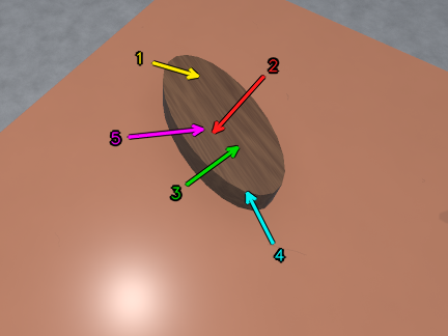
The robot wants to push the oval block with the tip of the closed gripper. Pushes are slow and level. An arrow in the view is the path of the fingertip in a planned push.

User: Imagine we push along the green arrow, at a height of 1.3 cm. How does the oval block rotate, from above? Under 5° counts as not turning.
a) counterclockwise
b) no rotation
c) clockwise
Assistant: a
